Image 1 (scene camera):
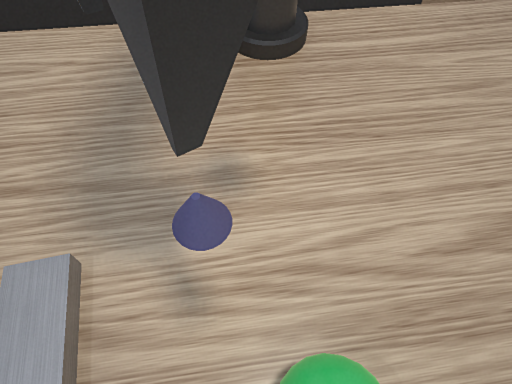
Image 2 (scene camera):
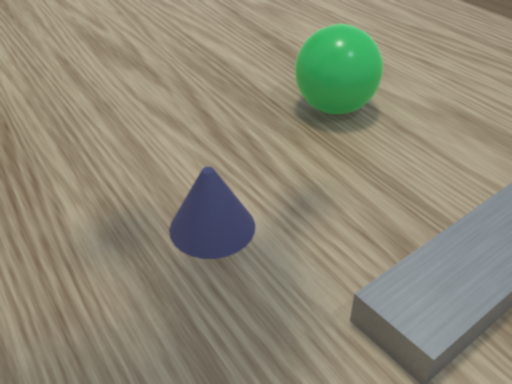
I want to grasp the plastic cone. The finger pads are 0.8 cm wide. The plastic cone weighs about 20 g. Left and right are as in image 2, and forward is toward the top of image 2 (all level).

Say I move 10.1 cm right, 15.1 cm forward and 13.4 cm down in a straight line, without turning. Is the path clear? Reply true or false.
false
